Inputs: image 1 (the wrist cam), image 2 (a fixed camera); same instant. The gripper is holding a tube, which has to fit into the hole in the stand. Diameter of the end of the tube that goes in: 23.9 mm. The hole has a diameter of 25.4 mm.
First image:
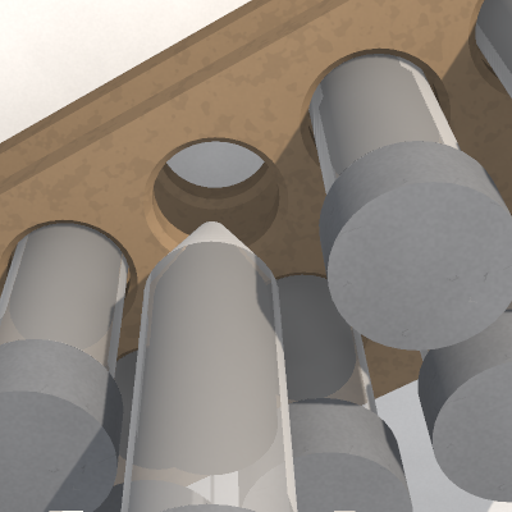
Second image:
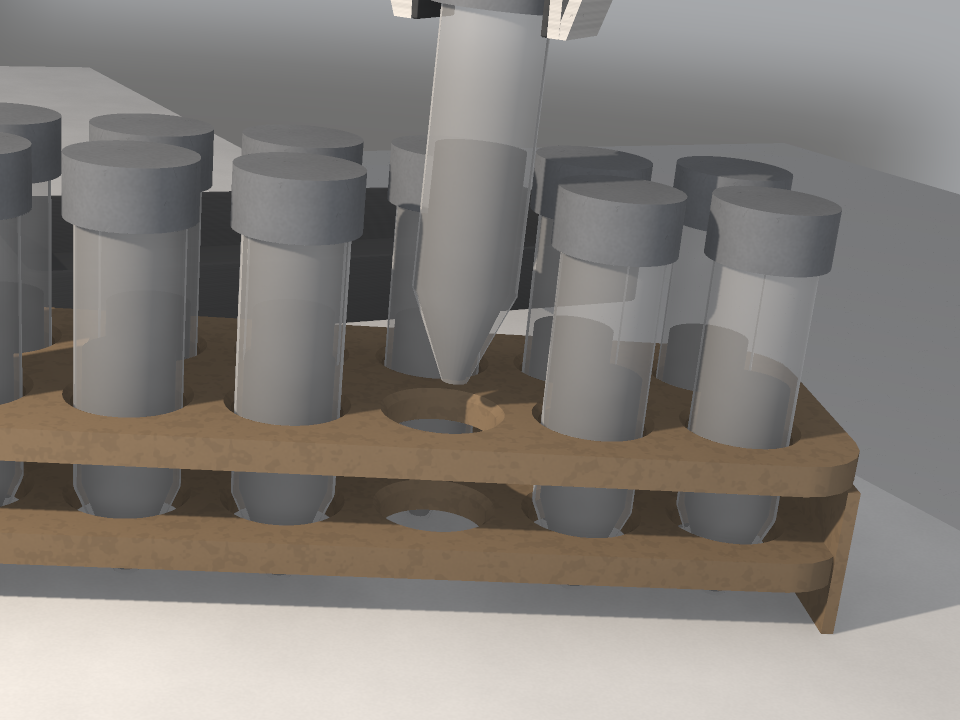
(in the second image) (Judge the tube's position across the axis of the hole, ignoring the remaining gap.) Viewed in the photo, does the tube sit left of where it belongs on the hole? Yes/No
No
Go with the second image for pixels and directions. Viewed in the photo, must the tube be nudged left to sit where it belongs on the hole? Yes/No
Yes
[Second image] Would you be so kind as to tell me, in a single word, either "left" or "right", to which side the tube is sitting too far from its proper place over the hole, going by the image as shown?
right
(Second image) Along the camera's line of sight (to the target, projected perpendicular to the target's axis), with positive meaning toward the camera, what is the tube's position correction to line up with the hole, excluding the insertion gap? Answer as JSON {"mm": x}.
{"mm": 2.8}
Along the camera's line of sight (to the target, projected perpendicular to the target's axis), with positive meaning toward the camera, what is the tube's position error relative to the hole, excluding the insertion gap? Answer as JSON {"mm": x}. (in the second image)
{"mm": -2.8}
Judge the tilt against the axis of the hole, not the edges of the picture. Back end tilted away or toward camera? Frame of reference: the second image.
away
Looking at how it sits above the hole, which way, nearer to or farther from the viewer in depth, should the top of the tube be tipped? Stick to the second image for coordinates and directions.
Toward the viewer
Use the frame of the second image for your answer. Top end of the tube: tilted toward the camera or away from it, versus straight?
Away
